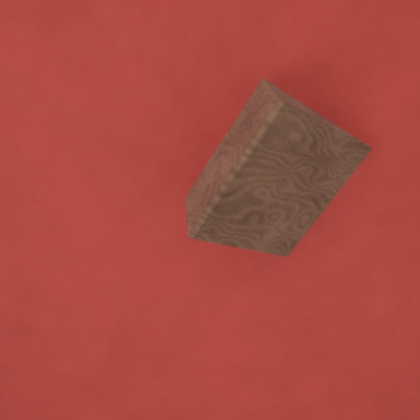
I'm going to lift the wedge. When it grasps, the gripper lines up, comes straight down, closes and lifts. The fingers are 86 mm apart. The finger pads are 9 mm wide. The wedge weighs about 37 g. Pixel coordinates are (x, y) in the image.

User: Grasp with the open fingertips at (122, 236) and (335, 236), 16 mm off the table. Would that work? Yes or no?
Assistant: No
